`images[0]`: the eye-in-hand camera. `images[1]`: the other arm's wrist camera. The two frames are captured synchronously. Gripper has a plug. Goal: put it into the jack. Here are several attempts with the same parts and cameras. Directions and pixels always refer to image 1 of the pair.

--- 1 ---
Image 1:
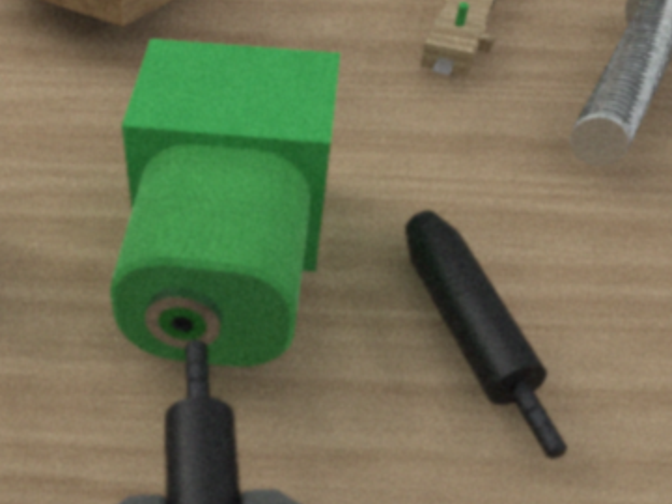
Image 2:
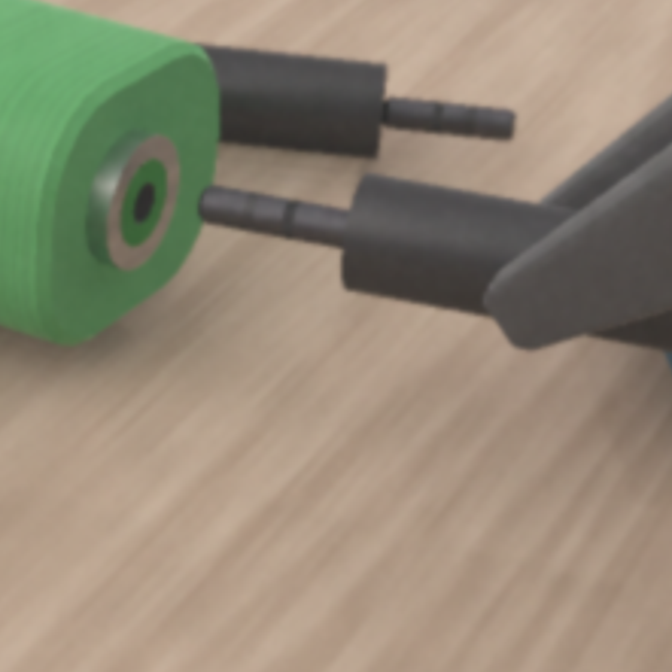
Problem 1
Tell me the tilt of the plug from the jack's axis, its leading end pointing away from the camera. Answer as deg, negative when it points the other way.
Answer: 3

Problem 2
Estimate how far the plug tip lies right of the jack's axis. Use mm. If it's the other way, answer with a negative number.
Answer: 3

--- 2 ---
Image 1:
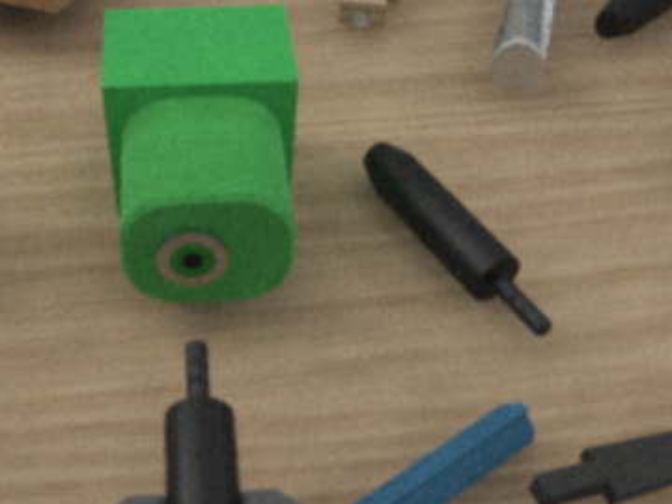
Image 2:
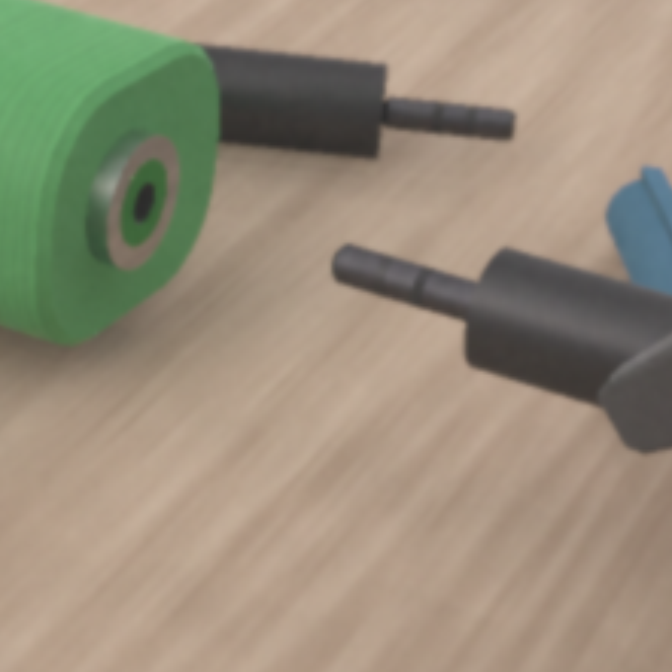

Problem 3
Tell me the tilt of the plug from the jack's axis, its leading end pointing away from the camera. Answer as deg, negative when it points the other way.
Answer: 0

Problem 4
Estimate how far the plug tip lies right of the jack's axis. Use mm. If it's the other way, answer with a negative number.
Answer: 0

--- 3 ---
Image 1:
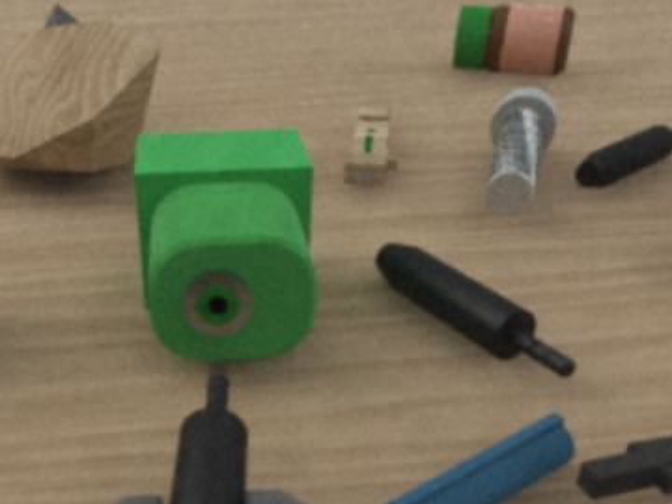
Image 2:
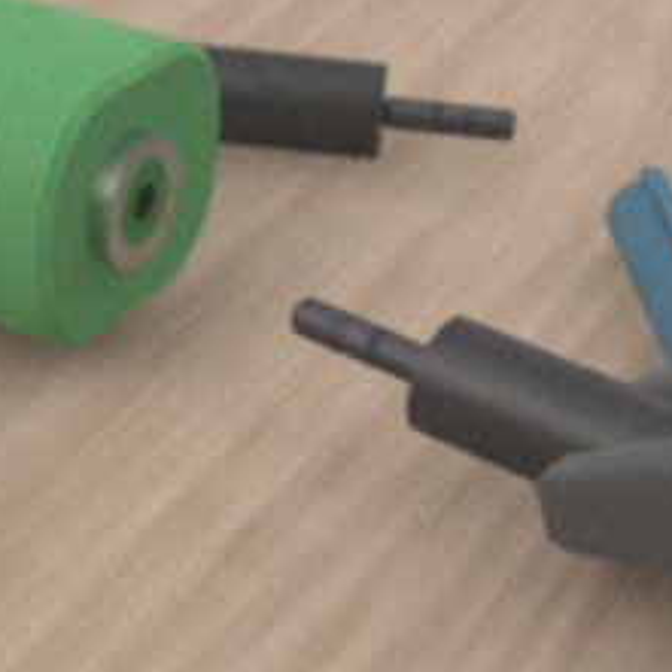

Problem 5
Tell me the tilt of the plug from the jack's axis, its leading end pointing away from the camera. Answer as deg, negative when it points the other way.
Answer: -2

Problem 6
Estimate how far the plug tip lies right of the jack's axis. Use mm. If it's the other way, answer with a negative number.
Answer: -1

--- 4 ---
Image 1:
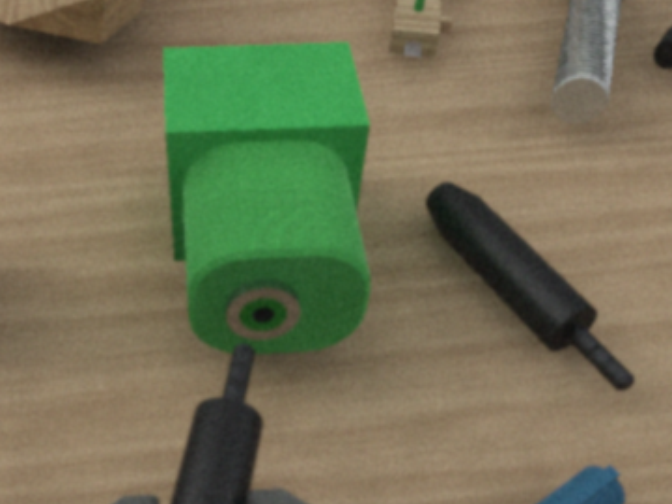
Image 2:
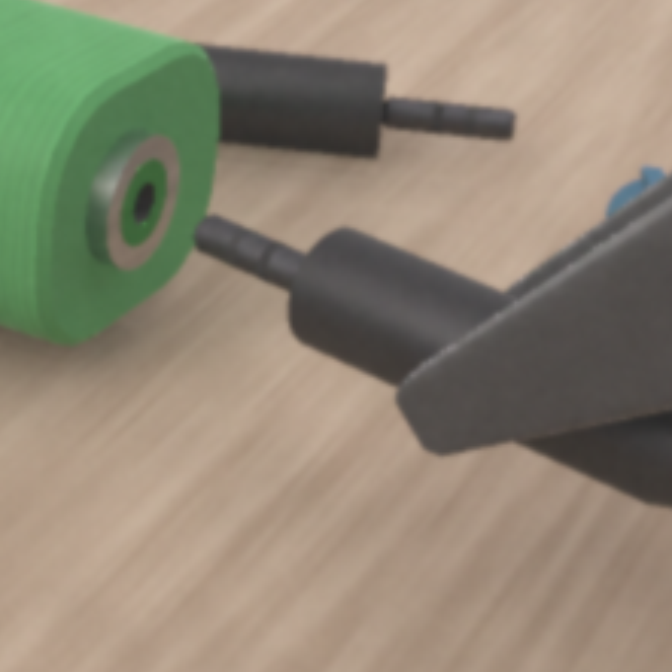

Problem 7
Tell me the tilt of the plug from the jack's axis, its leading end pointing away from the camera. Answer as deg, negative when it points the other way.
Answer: 2

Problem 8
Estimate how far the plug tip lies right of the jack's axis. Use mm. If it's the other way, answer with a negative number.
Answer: -3

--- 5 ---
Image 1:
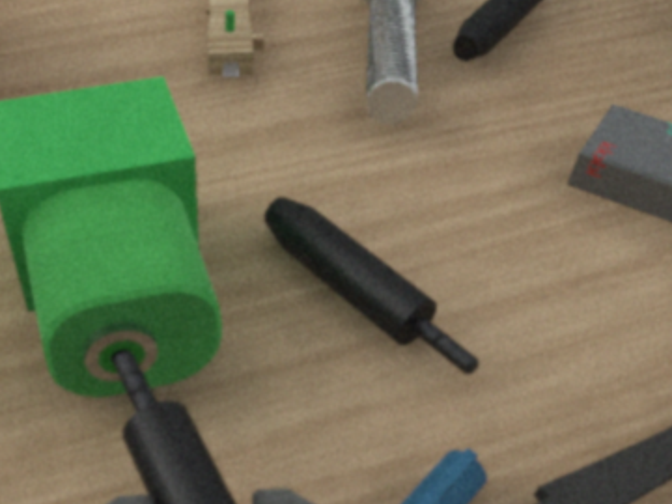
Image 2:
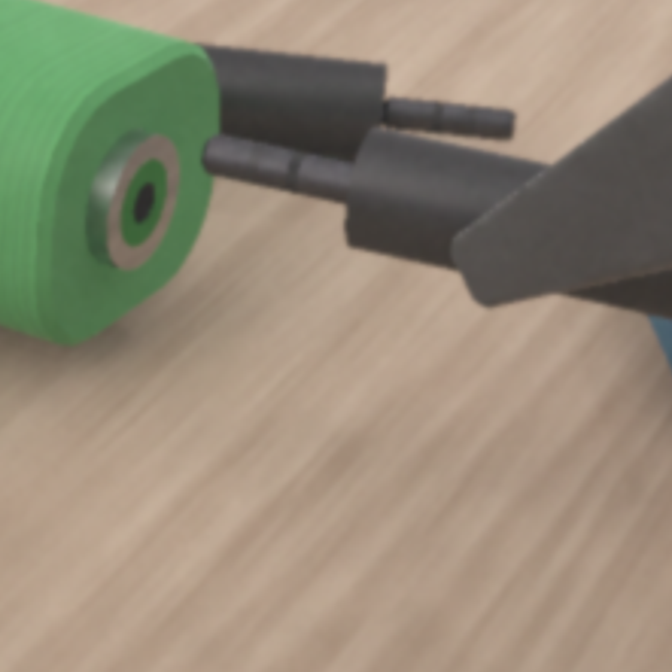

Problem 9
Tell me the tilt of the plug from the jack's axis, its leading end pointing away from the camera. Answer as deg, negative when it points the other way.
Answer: -1

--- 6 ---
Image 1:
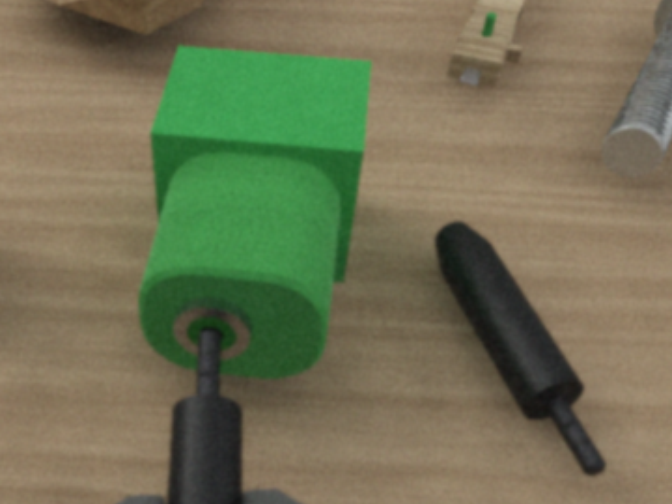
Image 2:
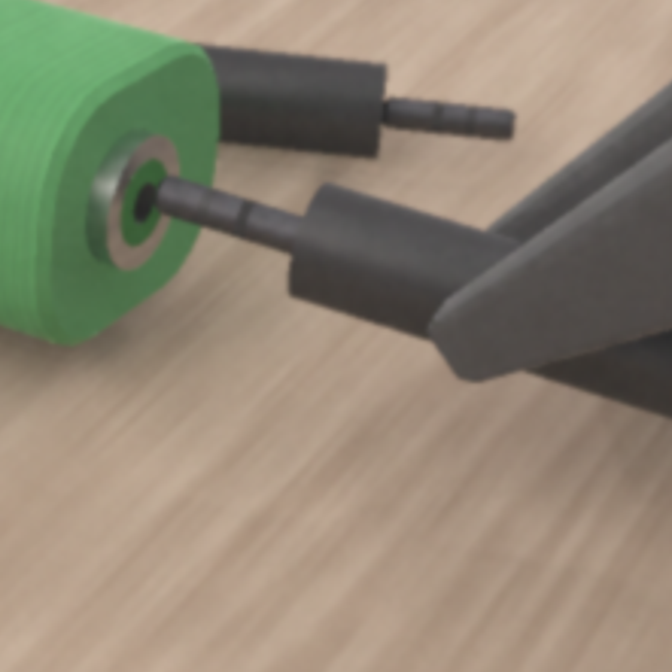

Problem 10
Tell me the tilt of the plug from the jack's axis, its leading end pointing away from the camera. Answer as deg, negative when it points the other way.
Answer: -4

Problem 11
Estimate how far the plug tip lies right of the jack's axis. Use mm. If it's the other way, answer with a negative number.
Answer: 0
